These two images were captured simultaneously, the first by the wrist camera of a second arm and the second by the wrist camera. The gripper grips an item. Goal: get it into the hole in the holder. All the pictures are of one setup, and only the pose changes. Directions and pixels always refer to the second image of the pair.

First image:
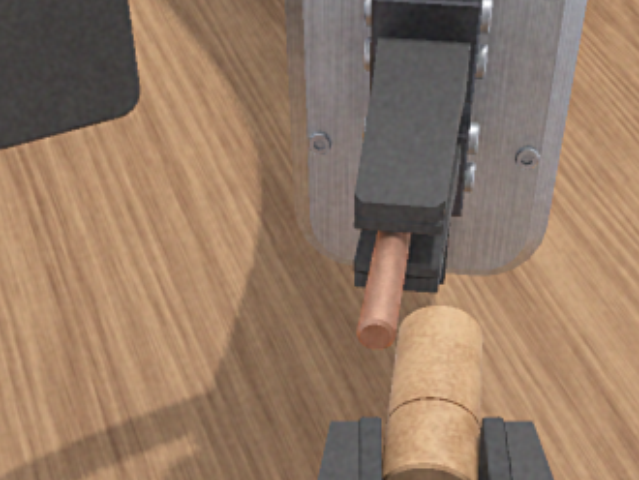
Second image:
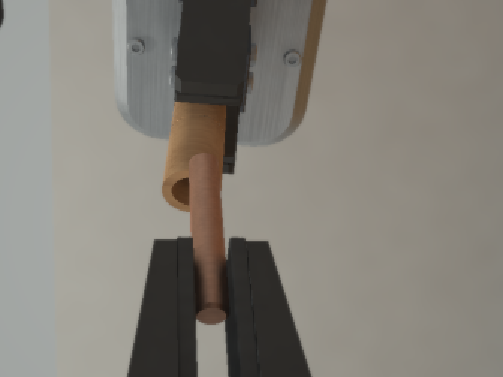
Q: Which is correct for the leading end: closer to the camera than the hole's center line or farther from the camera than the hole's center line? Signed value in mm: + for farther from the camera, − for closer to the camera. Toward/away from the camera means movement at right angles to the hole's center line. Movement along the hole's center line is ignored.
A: -8.0

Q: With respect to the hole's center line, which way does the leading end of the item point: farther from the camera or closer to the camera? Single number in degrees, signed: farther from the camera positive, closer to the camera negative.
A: -0.2
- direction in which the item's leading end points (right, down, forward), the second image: [-0.01, -0.73, 0.68]

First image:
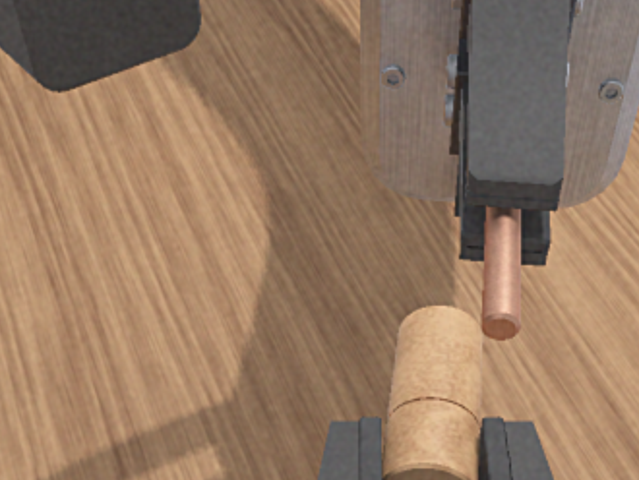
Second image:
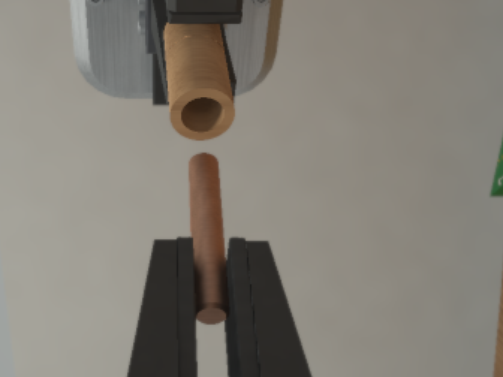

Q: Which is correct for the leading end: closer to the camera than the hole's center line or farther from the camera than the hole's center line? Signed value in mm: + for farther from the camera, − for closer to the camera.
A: 7.3
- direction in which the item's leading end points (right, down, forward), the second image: [-0.01, -0.73, 0.68]
